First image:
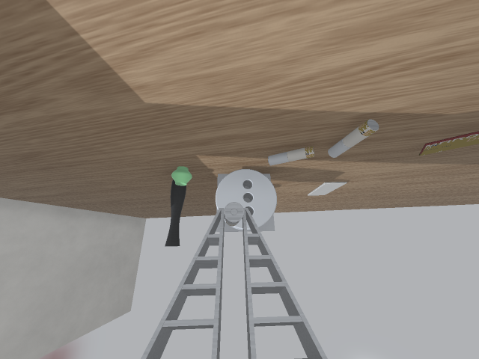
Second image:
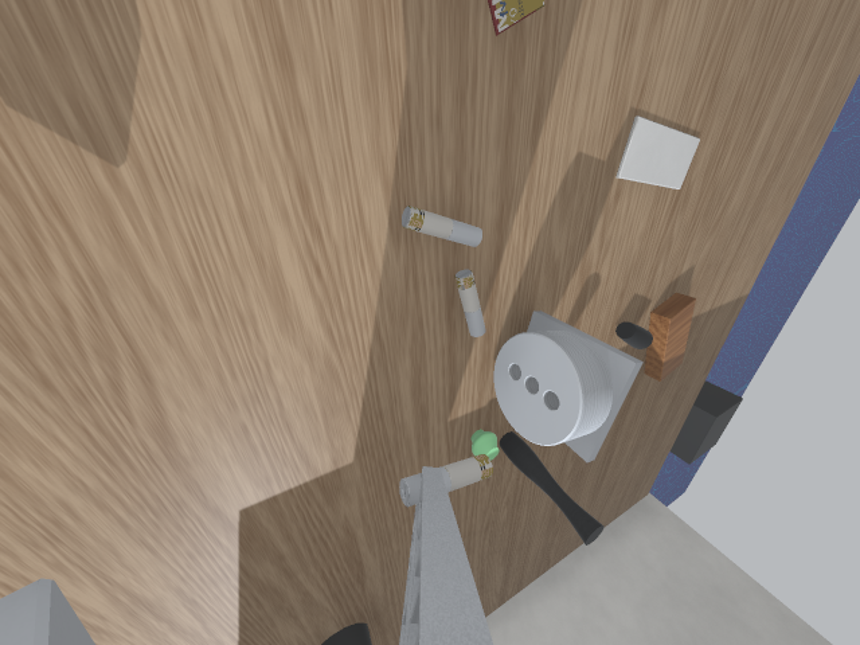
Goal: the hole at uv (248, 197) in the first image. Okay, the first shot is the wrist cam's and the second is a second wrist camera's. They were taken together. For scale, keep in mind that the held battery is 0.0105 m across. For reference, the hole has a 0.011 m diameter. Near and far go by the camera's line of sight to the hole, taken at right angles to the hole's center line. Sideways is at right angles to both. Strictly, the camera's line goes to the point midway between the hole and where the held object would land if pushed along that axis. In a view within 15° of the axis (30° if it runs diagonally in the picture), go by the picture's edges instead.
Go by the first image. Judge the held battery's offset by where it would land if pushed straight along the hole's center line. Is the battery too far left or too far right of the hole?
left

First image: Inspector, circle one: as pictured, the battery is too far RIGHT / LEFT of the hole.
Left

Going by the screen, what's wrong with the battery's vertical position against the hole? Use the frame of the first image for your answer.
It's low
